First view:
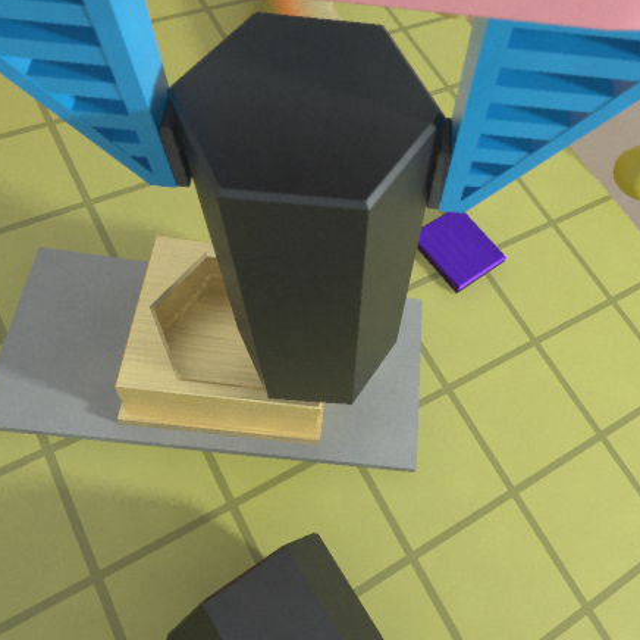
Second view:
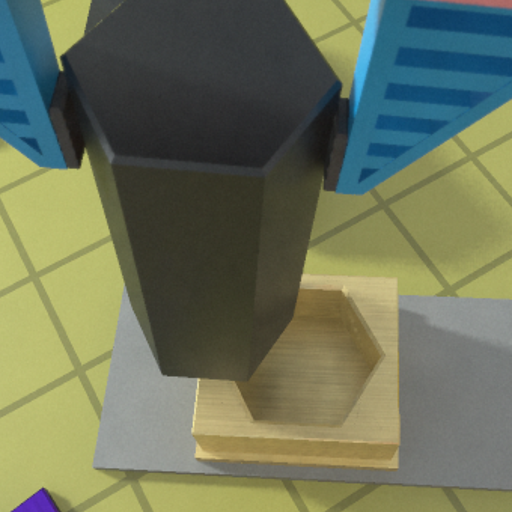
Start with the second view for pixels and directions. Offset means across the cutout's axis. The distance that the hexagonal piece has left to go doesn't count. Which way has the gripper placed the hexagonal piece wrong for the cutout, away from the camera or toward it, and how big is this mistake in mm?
Away from the camera, 11.8 mm.
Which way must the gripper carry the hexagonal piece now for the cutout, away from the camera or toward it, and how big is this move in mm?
Toward the camera, 11.8 mm.
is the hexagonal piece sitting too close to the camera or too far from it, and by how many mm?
too far from the camera, 11.8 mm
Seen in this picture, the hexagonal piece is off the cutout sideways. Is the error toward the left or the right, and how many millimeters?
Toward the left, 20.1 mm
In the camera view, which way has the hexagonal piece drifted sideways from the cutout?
To the left
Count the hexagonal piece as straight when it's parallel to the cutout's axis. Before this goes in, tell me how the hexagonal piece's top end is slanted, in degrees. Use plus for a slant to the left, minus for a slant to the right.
-6.4°
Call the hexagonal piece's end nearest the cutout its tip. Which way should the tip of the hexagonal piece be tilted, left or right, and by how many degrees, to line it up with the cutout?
Right, 6.4 degrees
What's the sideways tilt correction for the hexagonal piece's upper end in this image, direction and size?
Left, 6.4°
